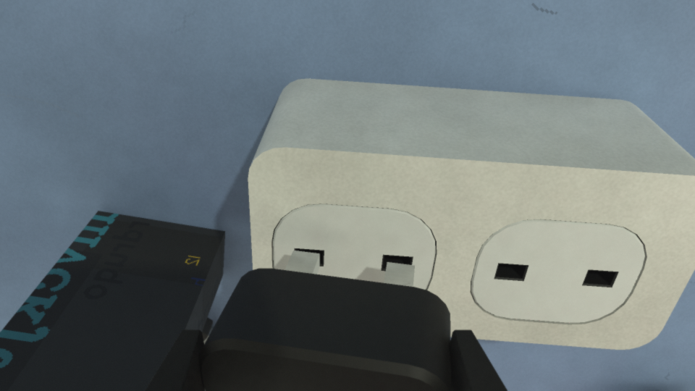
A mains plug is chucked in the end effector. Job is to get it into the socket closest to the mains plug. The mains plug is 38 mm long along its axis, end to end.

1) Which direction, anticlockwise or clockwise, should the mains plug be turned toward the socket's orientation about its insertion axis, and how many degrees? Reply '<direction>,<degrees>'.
clockwise,2
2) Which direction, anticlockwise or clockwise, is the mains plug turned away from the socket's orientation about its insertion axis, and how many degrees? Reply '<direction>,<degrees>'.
anticlockwise,2
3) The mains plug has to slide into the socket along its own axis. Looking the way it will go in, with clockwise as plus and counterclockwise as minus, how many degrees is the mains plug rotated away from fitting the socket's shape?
-2°
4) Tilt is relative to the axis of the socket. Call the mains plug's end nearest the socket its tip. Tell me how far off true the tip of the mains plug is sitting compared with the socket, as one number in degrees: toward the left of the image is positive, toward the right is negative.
-7°
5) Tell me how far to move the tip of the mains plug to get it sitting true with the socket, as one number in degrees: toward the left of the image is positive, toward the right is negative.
7°
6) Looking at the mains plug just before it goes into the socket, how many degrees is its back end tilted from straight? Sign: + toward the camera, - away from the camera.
+3°
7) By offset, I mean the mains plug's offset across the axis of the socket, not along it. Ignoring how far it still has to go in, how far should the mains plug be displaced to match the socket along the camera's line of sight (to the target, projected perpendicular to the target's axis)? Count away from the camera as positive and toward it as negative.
+5.1 mm
